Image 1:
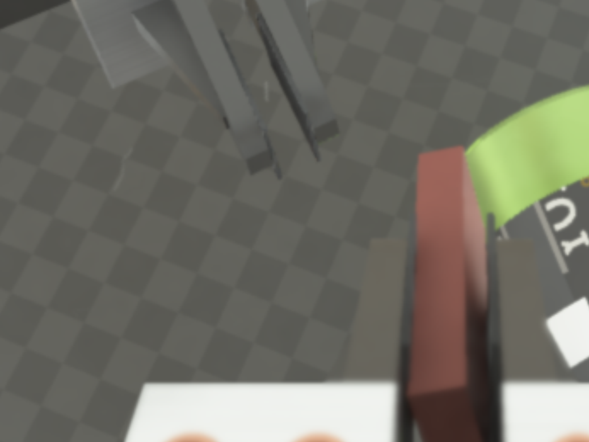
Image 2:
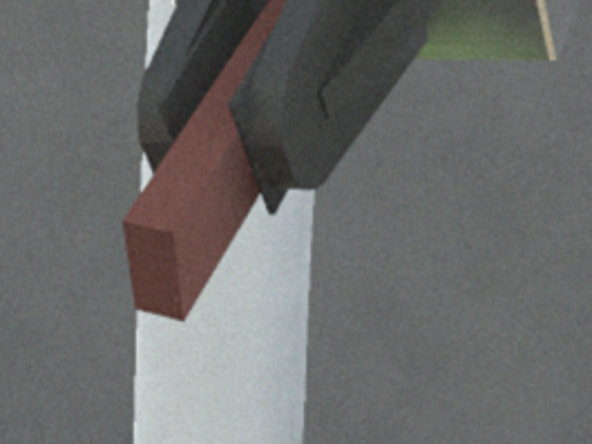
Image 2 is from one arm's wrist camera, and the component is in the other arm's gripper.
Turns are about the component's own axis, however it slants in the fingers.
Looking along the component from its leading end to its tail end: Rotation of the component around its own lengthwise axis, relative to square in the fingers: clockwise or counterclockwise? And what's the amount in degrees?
Clockwise, 13 degrees
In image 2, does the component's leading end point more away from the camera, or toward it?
Toward
